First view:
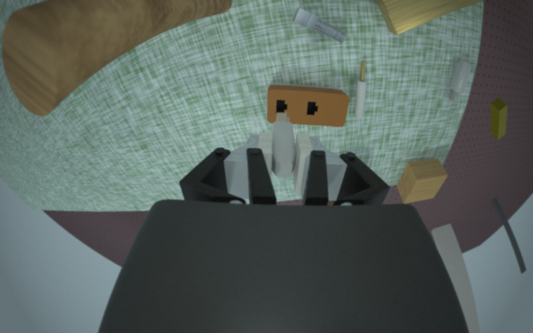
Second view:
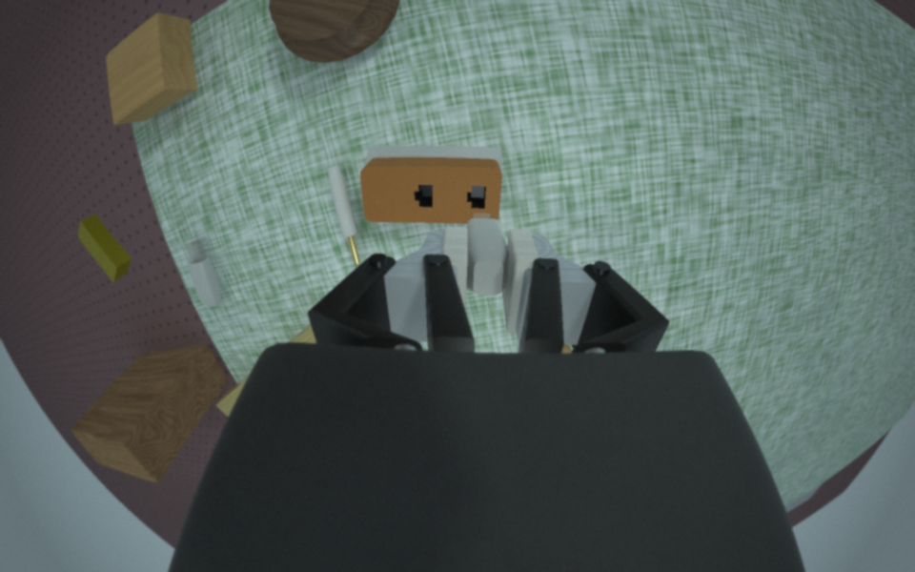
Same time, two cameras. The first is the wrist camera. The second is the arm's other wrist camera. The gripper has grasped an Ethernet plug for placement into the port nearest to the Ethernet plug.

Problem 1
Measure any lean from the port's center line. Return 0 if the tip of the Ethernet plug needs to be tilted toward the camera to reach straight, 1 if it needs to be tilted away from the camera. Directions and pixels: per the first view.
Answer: 1

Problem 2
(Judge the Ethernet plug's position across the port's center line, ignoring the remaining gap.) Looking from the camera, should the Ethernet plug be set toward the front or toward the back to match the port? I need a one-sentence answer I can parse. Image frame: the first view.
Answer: It should be set toward the back.

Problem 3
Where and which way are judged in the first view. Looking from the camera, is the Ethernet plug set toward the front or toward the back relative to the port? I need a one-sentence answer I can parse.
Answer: It is set toward the front.
